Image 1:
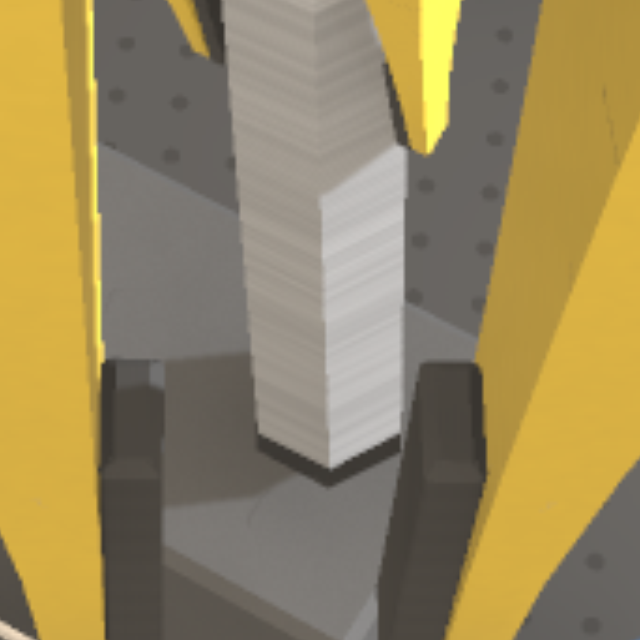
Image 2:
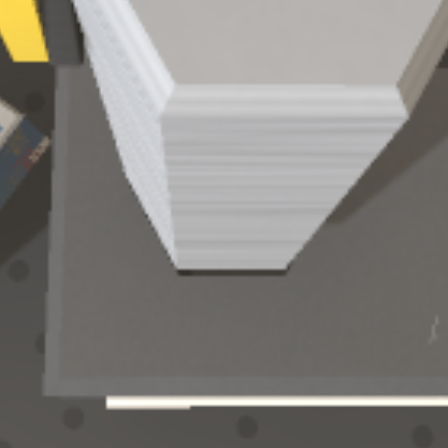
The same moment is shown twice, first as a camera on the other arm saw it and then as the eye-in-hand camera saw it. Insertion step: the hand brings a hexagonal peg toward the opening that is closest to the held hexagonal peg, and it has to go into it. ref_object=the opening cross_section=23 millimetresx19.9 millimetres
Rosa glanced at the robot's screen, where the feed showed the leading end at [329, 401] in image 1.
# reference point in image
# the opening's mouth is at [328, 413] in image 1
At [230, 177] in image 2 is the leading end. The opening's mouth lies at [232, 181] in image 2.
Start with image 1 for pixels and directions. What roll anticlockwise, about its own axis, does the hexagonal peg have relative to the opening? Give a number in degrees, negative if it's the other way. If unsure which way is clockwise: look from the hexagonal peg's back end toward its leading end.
0
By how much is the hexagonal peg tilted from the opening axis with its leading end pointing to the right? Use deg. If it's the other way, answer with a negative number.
4
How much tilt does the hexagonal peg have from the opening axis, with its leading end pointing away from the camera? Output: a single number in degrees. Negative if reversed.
-2
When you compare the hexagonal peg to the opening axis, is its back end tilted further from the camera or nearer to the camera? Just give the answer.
further
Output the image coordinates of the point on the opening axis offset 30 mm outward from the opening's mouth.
[339, 307]
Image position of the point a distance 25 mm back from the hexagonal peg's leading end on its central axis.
[326, 304]
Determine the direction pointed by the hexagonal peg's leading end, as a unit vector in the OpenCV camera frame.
[0.04, 0.50, 0.86]
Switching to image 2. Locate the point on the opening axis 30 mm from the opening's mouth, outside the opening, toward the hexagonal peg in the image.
[214, 136]
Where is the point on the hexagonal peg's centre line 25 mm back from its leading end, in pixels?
[237, 142]
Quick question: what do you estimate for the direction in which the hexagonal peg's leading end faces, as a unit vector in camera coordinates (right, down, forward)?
[-0.04, 0.31, 0.95]
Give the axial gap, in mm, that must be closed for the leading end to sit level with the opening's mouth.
3.5 mm
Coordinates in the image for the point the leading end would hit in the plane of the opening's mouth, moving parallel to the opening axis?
[232, 182]
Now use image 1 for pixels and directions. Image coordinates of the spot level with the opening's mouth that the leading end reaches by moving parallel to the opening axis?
[328, 413]
